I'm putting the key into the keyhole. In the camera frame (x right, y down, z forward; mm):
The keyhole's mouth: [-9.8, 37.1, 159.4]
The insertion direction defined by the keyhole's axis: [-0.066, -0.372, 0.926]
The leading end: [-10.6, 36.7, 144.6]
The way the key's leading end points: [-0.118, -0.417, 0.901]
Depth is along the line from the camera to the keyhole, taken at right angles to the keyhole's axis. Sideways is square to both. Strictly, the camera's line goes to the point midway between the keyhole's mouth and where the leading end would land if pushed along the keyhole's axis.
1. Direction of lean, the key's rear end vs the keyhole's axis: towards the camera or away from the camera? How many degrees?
away, 3°

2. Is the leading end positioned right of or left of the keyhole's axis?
left

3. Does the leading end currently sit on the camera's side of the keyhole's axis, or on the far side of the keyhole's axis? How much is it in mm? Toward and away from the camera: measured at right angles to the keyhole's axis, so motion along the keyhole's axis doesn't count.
camera's side, 6 mm

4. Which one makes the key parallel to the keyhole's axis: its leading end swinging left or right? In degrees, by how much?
right, 3°
